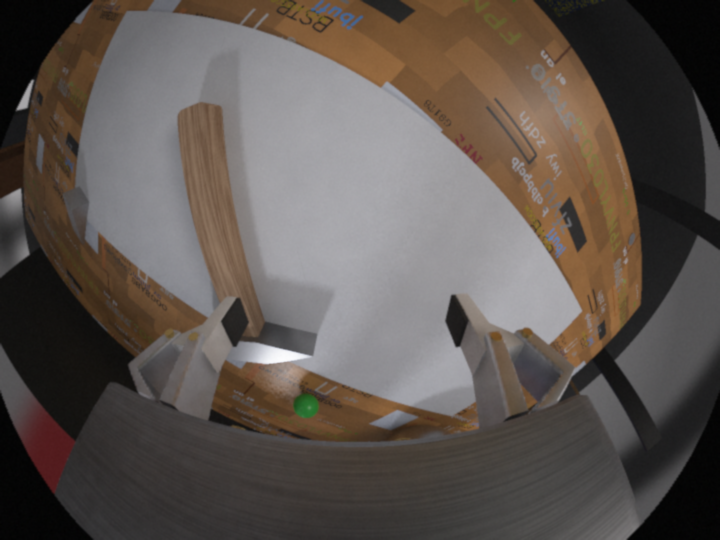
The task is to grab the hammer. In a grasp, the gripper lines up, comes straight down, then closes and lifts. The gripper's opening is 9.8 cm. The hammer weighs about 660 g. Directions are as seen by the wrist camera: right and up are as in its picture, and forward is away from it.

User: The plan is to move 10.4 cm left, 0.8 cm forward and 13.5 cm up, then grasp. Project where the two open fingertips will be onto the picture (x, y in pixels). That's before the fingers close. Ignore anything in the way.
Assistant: [158, 126] and [262, 90]

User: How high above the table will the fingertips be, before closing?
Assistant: 0.7 cm

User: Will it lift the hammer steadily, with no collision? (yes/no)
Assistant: no

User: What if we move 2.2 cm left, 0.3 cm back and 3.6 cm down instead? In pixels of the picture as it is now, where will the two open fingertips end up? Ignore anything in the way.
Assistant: [215, 372] and [400, 384]

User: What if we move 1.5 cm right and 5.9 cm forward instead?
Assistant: [302, 297] and [438, 294]

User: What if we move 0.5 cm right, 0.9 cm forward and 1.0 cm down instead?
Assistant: [262, 325] and [450, 323]
